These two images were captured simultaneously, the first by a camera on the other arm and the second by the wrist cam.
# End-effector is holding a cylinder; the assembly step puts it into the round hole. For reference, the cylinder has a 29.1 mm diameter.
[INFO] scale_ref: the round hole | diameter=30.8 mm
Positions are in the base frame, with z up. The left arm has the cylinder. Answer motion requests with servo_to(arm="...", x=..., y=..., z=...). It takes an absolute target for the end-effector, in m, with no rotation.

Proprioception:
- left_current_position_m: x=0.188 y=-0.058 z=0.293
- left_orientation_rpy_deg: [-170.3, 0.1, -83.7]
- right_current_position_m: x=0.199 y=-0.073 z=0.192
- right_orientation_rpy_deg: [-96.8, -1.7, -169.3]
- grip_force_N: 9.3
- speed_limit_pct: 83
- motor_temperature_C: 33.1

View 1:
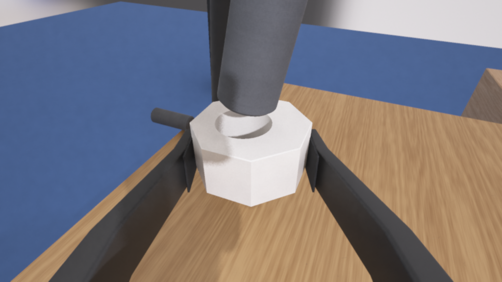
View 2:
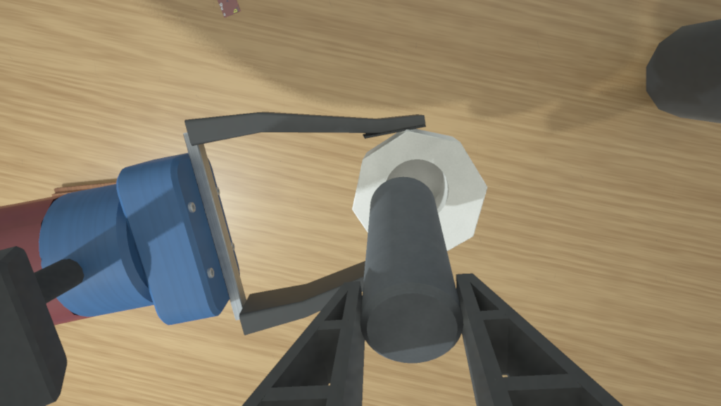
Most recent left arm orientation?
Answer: [-170.3, 0.1, -83.7]
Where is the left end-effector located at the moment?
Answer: x=0.188 y=-0.058 z=0.293
